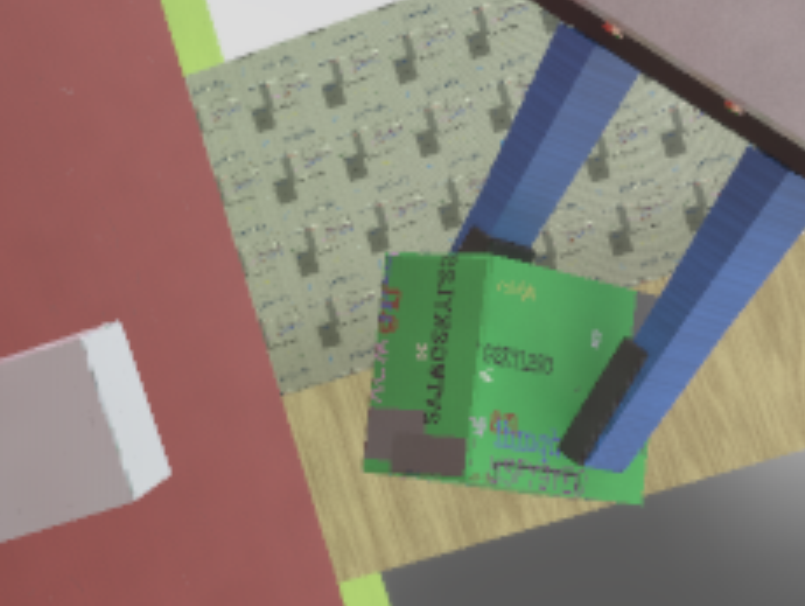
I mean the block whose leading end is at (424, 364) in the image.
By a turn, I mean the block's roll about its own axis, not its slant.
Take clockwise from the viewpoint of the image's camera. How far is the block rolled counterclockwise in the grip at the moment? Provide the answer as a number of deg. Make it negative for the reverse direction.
29
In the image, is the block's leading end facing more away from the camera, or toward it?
toward
